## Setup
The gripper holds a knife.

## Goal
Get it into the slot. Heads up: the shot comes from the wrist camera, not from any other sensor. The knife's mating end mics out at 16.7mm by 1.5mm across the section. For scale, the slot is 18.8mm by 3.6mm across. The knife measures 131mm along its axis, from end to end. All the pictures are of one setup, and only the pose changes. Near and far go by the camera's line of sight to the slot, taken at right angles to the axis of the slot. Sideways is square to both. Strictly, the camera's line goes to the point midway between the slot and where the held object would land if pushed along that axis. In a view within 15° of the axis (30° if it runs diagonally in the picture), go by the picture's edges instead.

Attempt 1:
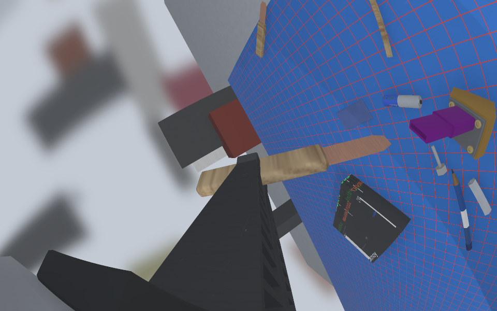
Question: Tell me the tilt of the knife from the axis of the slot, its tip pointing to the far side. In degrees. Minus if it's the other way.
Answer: 0.0
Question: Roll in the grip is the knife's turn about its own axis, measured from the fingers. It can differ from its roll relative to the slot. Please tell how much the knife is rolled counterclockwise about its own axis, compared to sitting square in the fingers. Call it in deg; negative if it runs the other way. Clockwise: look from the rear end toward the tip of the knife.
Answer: 0.0
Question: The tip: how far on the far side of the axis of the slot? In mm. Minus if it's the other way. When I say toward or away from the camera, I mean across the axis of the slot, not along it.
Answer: 0.0
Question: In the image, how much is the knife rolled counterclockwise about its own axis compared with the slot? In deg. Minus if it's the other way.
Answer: 0.0
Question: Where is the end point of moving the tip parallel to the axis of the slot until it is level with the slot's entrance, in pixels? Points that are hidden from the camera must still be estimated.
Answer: (418, 131)

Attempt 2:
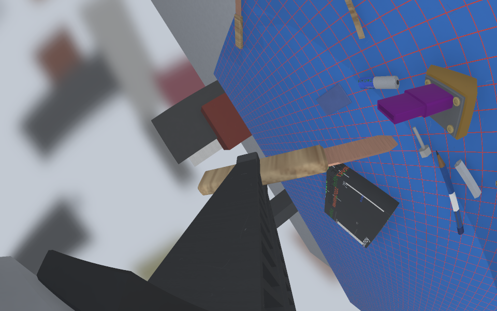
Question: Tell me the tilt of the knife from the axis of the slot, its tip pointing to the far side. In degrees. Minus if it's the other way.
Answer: -6.9
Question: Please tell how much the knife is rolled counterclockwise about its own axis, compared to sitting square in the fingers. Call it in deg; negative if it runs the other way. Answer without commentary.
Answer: 3.3
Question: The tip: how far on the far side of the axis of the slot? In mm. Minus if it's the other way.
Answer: -11.0
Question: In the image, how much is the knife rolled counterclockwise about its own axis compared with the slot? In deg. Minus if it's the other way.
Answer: 7.1
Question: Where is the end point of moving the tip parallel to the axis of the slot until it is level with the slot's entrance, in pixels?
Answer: (402, 137)

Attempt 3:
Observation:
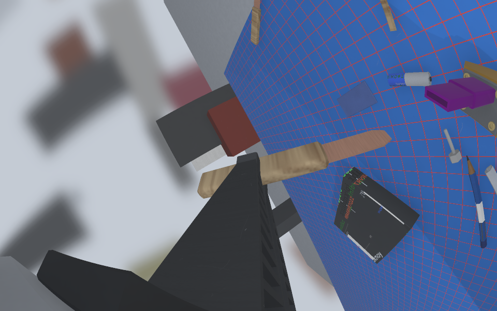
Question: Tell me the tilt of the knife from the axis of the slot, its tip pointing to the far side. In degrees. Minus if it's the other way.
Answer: -1.5
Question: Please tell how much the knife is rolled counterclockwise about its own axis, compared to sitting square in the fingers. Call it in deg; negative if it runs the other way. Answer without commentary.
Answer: -2.4
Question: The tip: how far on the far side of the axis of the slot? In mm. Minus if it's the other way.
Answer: 26.8
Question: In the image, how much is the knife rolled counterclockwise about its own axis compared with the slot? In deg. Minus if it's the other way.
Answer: -2.4
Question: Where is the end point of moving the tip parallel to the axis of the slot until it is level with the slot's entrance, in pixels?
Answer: (418, 126)

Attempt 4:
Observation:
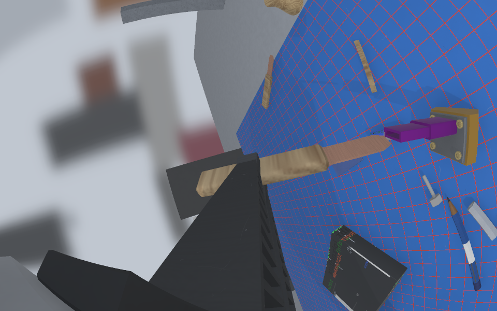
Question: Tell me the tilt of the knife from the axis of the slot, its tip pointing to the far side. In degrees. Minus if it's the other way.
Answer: -1.8
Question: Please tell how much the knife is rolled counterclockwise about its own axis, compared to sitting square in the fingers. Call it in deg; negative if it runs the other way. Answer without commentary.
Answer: 0.0
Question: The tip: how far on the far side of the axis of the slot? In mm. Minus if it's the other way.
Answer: -4.9
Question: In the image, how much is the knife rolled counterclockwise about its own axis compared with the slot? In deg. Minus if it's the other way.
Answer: -21.1
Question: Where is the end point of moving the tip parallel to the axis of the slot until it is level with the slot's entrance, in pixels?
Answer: (396, 138)

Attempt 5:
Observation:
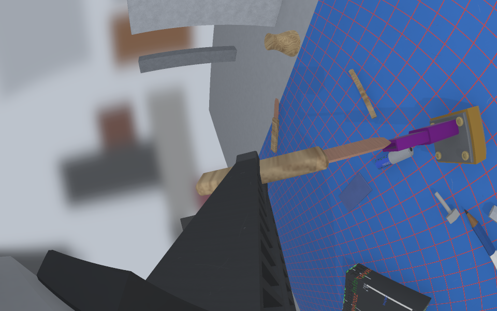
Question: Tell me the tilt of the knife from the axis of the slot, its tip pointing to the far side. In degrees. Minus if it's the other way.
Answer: 0.0
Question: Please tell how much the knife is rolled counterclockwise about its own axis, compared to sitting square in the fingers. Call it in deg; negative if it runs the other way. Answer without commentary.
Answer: 12.9
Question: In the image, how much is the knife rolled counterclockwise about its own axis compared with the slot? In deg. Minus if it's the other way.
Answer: -23.6
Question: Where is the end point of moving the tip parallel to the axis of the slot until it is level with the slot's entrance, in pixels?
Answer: (387, 140)

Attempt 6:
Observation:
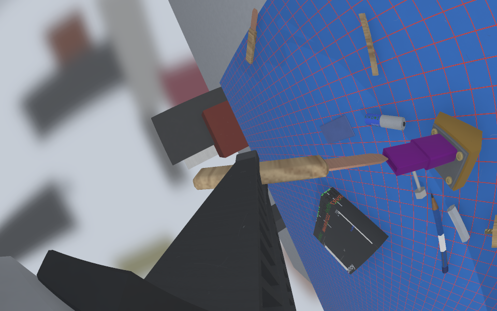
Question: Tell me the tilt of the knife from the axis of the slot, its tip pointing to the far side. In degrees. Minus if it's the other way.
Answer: 2.7
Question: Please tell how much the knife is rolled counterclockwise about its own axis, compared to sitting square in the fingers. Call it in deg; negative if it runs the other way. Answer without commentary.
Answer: 17.5
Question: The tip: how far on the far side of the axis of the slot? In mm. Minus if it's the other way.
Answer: 4.1
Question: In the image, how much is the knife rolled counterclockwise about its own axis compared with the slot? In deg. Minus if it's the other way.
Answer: 17.5
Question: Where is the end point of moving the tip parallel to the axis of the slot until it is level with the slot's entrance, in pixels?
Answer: (386, 156)

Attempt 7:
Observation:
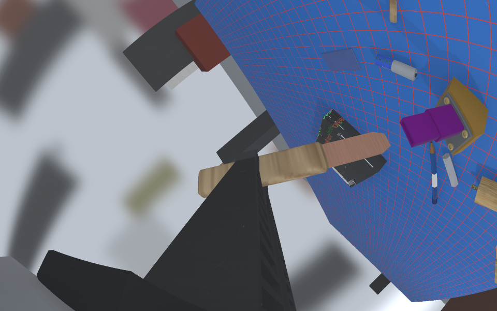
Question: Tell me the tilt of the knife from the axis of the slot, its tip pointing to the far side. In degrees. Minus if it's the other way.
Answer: 0.0
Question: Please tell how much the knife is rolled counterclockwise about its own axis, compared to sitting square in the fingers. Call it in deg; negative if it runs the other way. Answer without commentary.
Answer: -21.4
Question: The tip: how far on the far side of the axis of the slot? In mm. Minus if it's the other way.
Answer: -10.0
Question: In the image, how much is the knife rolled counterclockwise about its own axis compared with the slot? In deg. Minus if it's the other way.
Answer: 8.1
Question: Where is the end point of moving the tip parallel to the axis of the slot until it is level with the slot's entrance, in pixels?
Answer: (414, 132)

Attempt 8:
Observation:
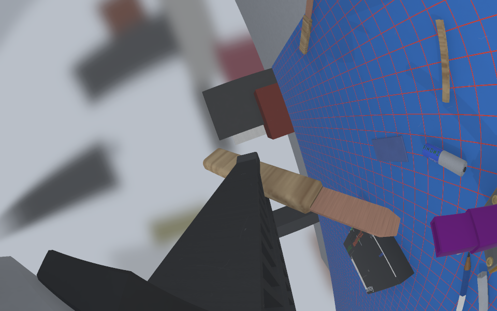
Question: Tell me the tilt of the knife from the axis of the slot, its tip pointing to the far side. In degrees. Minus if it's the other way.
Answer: -7.9
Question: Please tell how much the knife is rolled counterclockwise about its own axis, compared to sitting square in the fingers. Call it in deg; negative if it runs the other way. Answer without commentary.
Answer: 1.7
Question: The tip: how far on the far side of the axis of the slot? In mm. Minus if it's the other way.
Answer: -11.4
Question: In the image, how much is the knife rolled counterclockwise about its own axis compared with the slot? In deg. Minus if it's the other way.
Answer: 1.9
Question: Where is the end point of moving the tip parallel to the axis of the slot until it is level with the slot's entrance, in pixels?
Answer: (446, 222)
